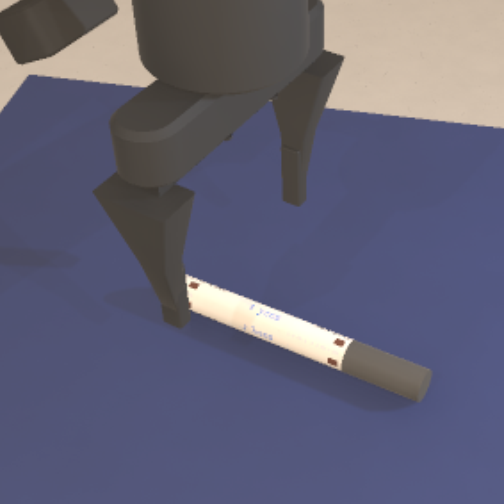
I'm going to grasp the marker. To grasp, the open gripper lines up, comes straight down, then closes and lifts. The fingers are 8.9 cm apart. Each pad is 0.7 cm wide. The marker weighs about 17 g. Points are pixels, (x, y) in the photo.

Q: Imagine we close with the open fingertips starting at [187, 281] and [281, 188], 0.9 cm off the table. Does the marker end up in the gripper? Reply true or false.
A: false
